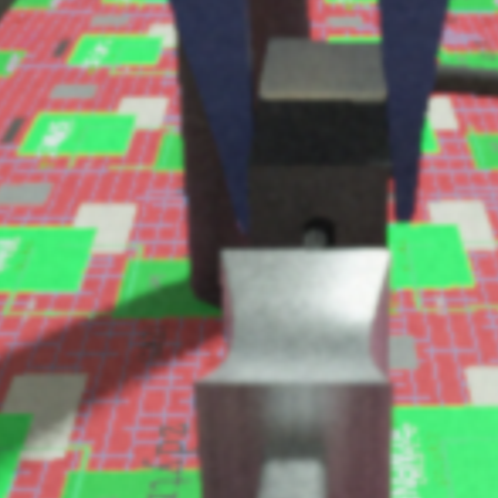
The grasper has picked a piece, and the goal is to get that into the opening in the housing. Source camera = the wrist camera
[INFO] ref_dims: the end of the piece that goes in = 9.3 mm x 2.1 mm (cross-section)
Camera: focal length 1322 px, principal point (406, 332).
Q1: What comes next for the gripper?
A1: It's lined up and straight, so slide it straight in.
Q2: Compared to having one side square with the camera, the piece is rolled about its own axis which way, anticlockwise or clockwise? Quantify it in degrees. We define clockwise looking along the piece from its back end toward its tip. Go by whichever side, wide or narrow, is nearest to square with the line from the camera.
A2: 5° anticlockwise
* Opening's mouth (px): (319, 261)
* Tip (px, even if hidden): (315, 269)
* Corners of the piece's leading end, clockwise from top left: (305, 231), (324, 231), (325, 305), (306, 305)
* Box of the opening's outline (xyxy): [303, 216, 336, 304]
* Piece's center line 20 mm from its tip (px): (307, 368)
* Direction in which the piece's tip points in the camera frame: [-0.02, -0.50, 0.87]
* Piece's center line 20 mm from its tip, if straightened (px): (310, 368)
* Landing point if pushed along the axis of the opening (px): (316, 260)
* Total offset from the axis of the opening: 0.4 mm
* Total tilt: 1°
